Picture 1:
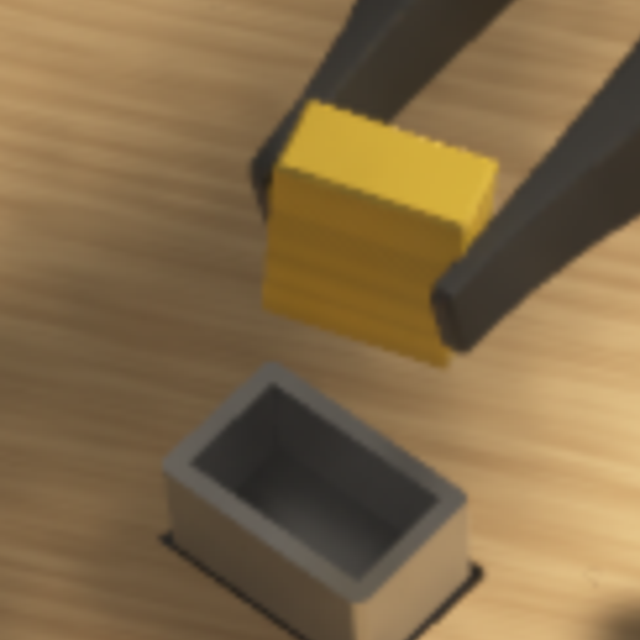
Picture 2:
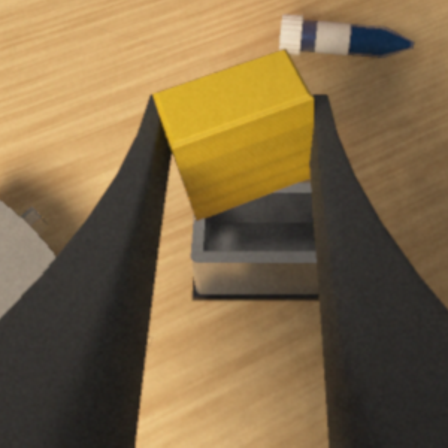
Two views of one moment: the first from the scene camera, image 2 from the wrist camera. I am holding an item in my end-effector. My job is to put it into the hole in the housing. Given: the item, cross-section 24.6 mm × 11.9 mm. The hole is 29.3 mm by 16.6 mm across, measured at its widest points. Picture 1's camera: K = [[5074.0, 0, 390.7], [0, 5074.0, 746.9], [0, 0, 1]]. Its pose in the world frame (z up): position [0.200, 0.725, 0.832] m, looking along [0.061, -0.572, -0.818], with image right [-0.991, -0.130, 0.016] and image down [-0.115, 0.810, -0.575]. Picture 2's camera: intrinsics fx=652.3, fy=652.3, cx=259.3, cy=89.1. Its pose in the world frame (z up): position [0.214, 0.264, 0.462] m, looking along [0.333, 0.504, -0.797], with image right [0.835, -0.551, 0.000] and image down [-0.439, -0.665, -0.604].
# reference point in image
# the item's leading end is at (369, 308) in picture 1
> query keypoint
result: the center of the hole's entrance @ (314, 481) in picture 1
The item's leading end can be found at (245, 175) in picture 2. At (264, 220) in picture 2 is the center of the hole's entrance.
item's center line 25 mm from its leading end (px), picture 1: (384, 180)
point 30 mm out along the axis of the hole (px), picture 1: (302, 344)
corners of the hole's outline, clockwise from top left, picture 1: (187, 463), (272, 382), (442, 499), (357, 582)
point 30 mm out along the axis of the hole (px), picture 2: (264, 148)
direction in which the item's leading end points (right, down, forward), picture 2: [0.06, 0.59, 0.80]
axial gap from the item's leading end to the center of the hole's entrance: 31.9 mm
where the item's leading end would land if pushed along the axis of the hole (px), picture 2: (247, 252)
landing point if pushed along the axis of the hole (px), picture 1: (379, 455)

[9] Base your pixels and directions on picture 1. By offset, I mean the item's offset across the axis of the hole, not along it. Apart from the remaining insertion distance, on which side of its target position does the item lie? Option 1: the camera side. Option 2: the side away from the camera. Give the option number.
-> 2

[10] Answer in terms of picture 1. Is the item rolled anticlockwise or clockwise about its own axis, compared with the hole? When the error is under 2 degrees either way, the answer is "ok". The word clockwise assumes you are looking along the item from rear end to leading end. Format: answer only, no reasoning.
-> anticlockwise

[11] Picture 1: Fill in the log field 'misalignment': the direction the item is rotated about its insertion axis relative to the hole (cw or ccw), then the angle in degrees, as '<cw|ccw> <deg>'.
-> ccw 21

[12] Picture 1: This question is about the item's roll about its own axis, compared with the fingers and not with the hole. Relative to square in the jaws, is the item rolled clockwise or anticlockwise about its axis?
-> anticlockwise

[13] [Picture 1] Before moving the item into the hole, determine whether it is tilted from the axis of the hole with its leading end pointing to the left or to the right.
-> left

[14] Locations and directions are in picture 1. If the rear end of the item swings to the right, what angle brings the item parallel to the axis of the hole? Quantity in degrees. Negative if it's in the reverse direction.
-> -6
